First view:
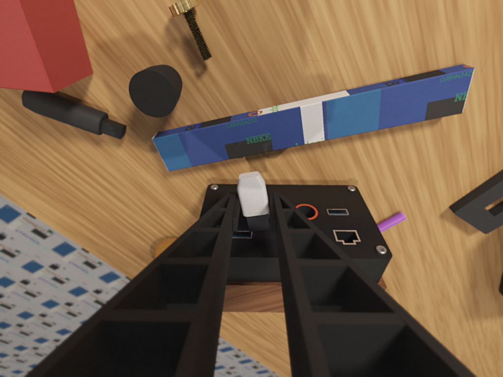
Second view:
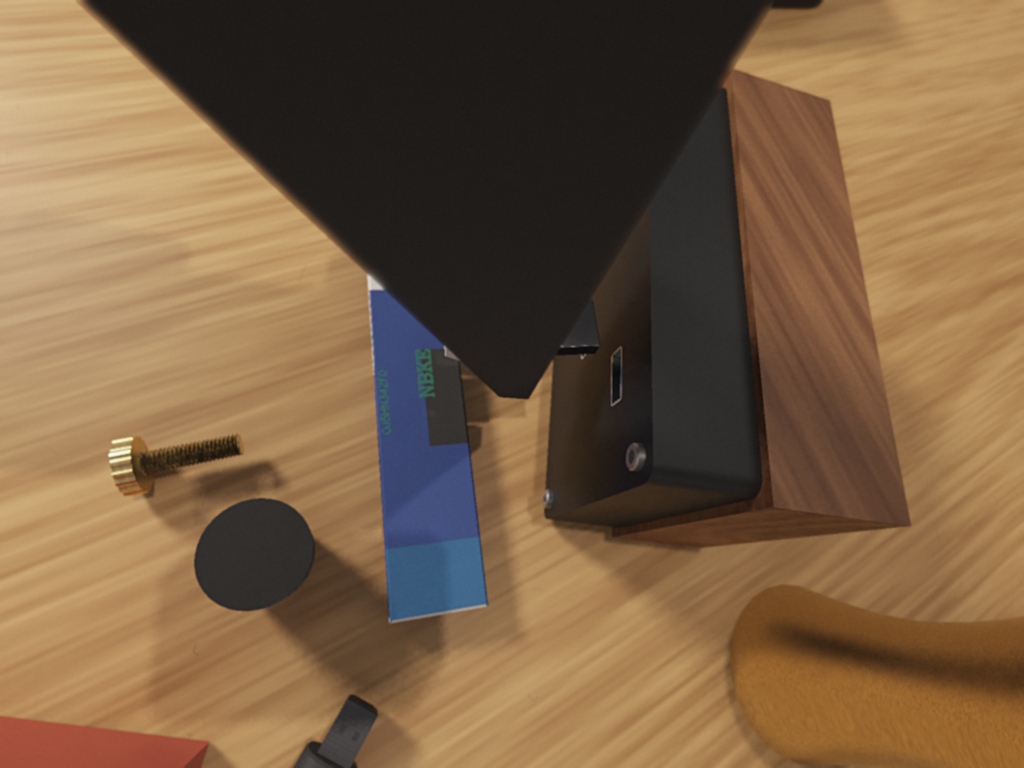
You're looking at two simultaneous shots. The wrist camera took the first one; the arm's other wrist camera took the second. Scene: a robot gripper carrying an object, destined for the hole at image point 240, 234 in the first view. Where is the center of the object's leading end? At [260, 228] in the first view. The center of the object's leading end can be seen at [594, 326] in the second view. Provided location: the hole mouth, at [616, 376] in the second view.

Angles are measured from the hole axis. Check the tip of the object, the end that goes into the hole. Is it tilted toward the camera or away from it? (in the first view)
Toward the camera
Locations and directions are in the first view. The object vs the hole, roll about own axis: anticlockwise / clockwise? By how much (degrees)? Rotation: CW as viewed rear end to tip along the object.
0°
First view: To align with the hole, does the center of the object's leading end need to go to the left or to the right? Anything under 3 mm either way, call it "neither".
left
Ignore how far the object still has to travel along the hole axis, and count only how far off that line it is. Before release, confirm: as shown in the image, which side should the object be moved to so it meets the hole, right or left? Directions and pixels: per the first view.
Left
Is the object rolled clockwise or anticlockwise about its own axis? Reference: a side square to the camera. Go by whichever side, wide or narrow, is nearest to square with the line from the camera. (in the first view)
clockwise
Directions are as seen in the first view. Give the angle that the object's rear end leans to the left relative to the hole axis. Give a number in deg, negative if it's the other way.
+11
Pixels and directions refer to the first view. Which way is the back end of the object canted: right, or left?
It's canted left.
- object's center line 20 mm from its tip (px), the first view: [253, 199]
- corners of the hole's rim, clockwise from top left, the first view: [230, 231], [251, 231], [251, 237], [230, 237]
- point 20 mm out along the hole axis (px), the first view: [239, 208]
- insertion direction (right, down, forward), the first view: [0.00, 0.79, 0.61]
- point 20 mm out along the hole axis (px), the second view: [531, 360]
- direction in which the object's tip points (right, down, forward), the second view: [0.99, -0.05, 0.15]
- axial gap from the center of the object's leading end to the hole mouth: 6.0 mm
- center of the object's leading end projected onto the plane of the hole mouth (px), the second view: [618, 331]
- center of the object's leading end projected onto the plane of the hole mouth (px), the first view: [259, 235]
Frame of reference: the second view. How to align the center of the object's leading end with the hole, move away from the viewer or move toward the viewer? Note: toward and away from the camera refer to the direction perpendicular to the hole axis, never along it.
toward
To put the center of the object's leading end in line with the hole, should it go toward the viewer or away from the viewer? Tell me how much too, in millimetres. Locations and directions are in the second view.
4.6 mm toward
